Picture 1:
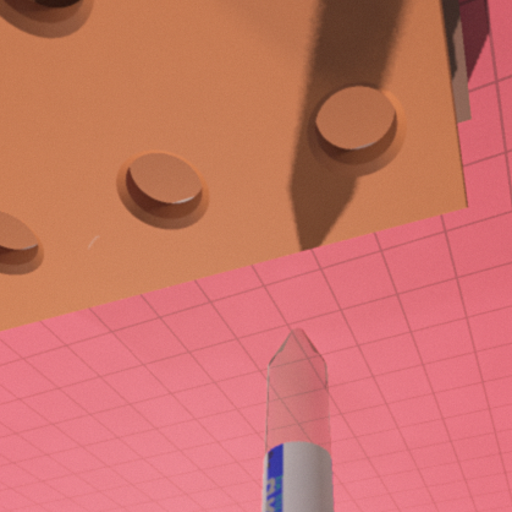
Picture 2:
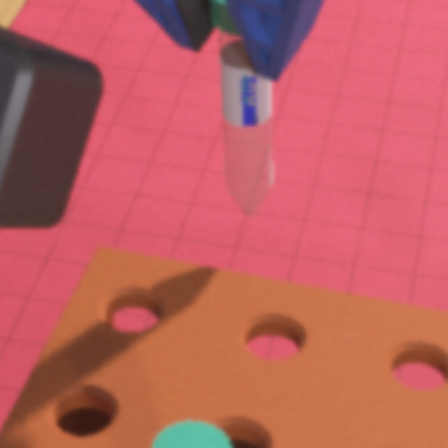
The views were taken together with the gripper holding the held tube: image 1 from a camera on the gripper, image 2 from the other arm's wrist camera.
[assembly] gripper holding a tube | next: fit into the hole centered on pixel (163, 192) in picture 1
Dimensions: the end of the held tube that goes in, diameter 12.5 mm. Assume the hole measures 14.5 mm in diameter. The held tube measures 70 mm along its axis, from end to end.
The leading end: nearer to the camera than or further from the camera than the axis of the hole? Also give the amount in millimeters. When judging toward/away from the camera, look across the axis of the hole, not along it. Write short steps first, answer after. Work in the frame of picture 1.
Picture 1: leading end at (297,333), hole at (163,192)
Picture 2: leading end at (249,213), hole at (273,336)
Let g be the gap along the axis, d the offset away from picture 1's camera, and s the offset to the right in picture 1
s ≈ 29.2 mm
In picture 1 it looks 20.7 mm out along the axis: 0.61 g + 0.78 d - 0.15 s = 20.7
In picture 2 it looks -8.5 mm across the axis (right is positive): 0.61 d - 0.79 s = -8.5
Solving: g = 10.6 mm, d = 23.9 mm
Final answer: Further, 23.9 mm
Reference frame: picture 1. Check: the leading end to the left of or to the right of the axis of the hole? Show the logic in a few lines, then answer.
Leading end at (297,333), hole at (163,192)
Gap along the axis ≈ 10.8 mm
Pushed straight in, it lands at (297,297)
Its miss has a component of 140.8 px to the right
Scale that way ≈ 4.81 px/mm
Offset = 140.8 / 4.81 = 29.3 mm
Final answer: Right
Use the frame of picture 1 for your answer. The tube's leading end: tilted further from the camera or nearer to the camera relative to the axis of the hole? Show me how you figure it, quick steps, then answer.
If it were straight, the tube would be seen about 48° from end-on
It's seen about 42° from end-on
Its tail end leans 48 - 42 = 6° nearer to the camera, so its leading end points further from the camera
Final answer: Further
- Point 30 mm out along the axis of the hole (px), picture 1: (141,306)
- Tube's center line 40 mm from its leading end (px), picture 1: (298,486)
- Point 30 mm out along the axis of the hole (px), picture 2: (279,245)
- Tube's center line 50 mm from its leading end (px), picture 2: (245,60)
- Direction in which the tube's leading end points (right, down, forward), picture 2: [0.05, 0.67, 0.74]
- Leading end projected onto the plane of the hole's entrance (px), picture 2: (248,243)
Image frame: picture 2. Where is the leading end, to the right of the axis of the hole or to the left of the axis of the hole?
Left
